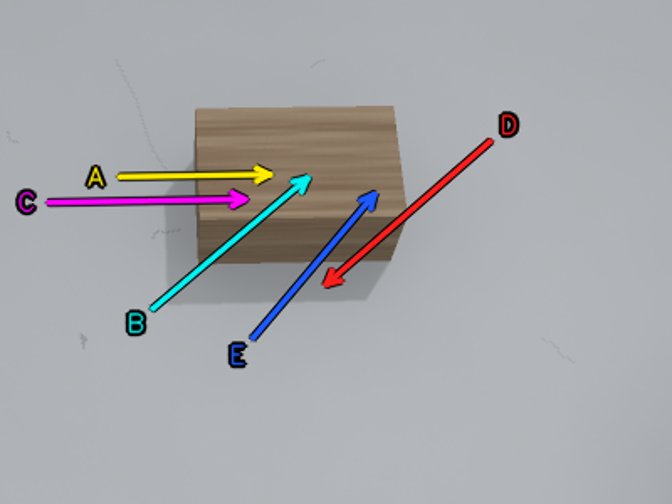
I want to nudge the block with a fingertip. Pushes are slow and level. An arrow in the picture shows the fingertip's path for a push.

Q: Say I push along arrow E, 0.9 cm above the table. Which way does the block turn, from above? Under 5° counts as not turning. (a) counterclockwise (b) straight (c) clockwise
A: a
